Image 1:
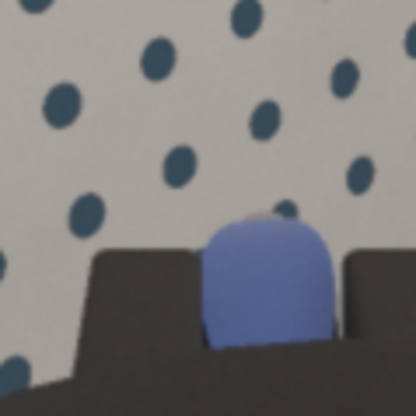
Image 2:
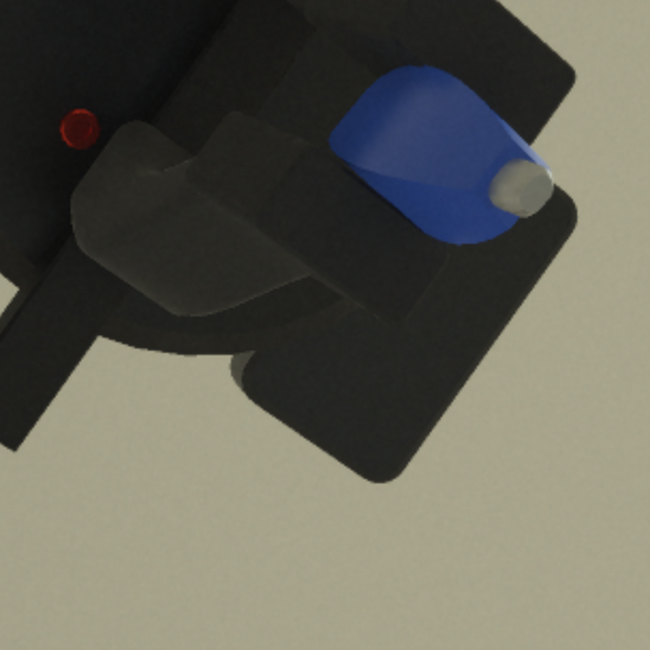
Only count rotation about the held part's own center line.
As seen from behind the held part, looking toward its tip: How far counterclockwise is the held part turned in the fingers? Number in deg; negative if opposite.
4
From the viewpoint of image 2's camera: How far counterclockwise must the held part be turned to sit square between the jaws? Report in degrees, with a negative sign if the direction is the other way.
4
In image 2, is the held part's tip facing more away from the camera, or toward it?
Toward
